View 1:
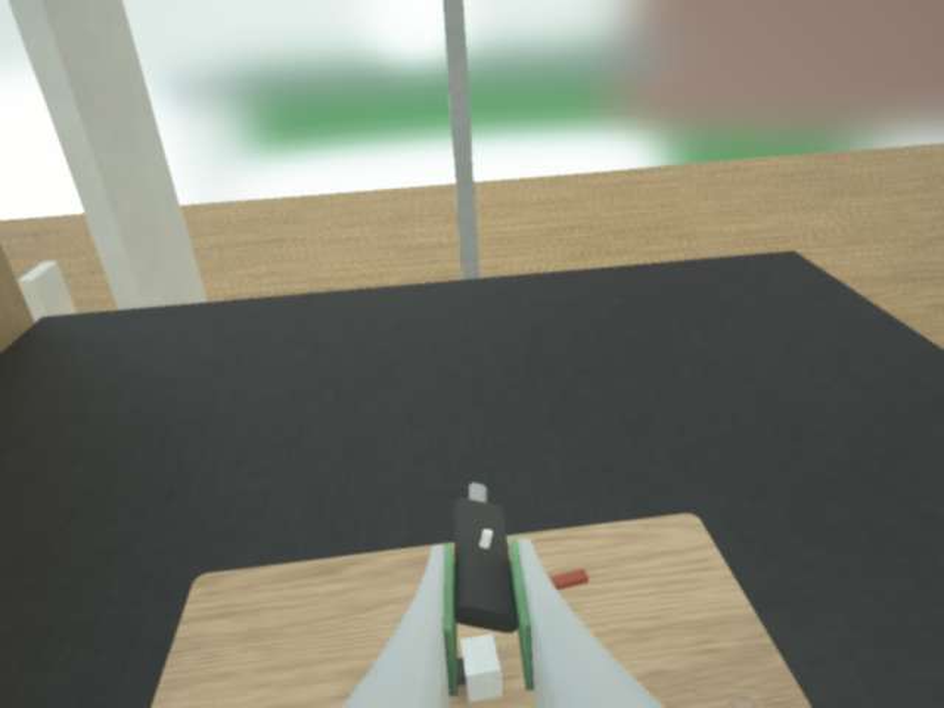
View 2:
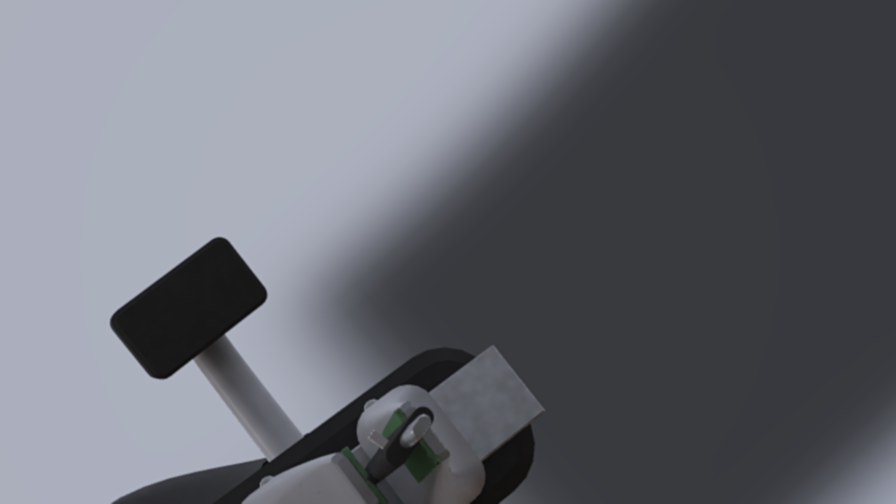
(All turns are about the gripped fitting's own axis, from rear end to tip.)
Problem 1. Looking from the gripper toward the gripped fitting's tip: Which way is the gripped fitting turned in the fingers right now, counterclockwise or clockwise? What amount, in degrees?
17° clockwise
